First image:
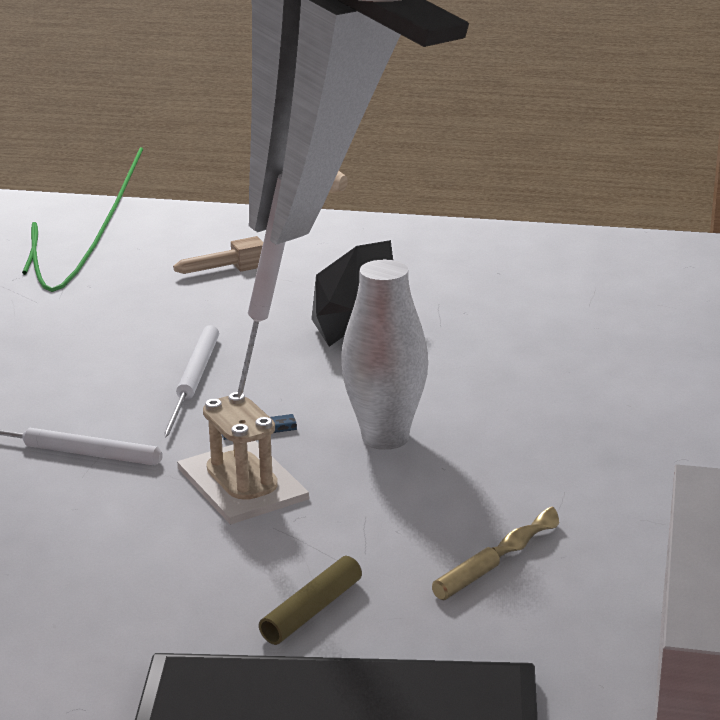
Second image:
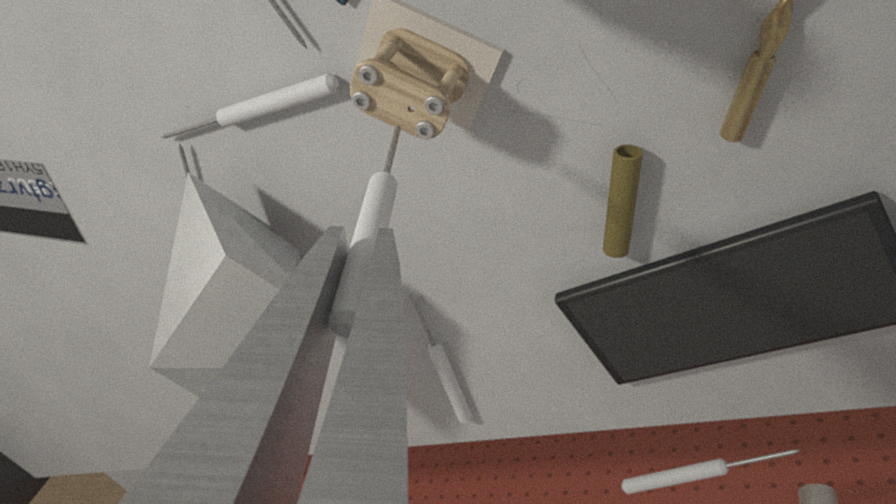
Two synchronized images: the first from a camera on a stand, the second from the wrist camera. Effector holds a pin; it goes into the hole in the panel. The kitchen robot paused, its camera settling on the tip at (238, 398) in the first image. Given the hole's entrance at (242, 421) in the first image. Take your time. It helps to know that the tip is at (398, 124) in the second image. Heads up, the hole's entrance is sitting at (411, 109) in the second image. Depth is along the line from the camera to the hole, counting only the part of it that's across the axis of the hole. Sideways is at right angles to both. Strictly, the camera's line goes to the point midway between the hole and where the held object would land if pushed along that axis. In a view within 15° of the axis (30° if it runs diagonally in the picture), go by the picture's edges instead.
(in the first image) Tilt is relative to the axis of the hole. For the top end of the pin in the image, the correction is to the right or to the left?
left
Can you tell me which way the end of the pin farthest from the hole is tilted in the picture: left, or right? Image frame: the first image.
Right
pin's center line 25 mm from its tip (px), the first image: (250, 345)
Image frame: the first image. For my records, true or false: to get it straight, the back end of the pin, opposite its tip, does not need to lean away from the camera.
False
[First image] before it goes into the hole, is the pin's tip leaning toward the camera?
no
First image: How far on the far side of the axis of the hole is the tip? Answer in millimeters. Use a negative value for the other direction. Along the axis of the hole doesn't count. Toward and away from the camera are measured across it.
0.6
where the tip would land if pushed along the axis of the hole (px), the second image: (408, 110)
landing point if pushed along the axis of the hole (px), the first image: (240, 421)
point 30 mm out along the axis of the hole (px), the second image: (380, 156)
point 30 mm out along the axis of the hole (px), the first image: (238, 354)
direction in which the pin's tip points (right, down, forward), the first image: [-0.22, 0.83, 0.52]
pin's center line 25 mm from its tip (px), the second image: (389, 160)
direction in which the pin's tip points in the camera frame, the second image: [0.05, -0.58, 0.81]
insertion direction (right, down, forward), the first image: [0.01, 0.88, 0.47]
